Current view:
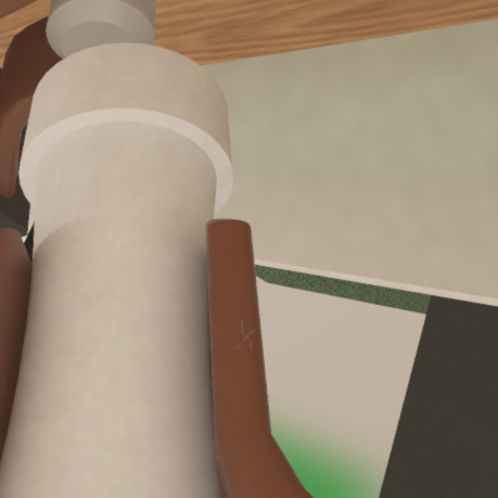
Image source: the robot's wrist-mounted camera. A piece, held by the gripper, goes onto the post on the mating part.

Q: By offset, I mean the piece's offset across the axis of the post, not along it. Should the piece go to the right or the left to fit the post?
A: It should go to the left.
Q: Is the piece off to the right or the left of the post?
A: It's off to the right.
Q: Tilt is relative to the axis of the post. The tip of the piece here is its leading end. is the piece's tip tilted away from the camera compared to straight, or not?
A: yes
